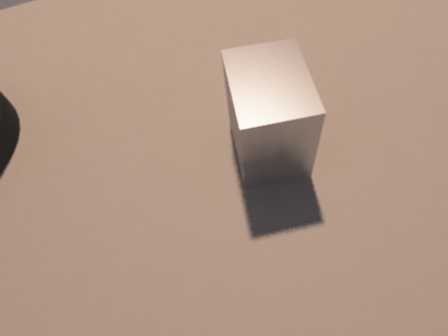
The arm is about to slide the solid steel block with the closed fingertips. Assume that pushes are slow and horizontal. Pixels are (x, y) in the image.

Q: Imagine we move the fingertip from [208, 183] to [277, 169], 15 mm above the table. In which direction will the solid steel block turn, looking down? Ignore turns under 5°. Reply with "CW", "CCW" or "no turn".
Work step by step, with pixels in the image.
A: In the image, it goes mostly right.
The center of mass is at [269, 117]. Projected to the push's height, it's at [268, 131].
The push's line passes below the center of mass.
Pushing right, below the center of mass, turns it counterclockwise.
Answer: CCW
